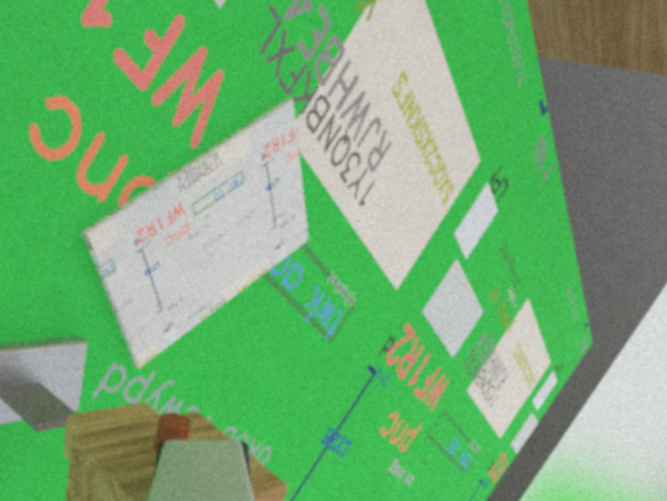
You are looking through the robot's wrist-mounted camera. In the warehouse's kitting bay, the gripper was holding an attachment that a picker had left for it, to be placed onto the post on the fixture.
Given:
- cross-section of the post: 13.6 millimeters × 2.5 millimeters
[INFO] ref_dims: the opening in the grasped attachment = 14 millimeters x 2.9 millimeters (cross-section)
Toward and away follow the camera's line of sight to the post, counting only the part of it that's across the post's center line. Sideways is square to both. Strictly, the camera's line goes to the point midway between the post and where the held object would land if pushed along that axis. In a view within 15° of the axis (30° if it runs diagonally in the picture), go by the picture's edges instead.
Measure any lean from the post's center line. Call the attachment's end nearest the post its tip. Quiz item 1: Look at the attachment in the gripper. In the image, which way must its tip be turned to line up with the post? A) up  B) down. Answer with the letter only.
B
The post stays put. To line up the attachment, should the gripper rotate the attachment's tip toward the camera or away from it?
Rotate the tip 3.3° toward the camera.
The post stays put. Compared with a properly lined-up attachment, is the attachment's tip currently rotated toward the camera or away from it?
The tip is rotated 3.3° away from the camera.
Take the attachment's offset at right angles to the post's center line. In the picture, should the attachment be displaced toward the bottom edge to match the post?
Yes
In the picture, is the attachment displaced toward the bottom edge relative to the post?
No
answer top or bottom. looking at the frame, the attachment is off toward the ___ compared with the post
top
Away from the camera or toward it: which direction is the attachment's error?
Toward the camera.
